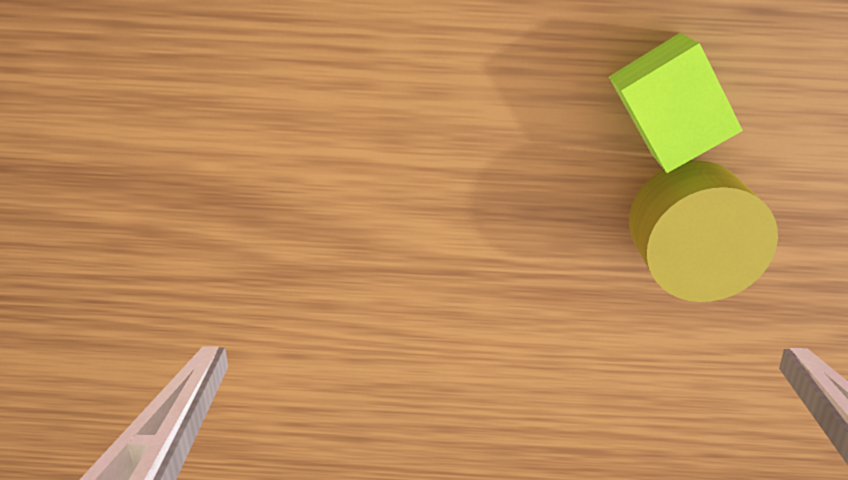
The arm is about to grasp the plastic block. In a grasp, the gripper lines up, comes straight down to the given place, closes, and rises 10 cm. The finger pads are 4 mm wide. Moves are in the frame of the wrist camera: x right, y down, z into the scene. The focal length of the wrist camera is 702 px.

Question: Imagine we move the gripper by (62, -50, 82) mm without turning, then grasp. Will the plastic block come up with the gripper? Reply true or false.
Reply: false

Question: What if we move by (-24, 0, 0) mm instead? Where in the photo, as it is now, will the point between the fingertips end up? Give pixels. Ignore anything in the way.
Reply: (365, 357)

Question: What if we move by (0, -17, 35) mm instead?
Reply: (484, 257)

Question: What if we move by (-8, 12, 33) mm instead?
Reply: (448, 385)

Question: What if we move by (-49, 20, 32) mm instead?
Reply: (266, 420)

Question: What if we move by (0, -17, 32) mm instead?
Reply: (485, 258)

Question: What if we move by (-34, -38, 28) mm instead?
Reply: (333, 164)

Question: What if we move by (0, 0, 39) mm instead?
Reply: (482, 329)

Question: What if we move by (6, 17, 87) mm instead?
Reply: (489, 364)
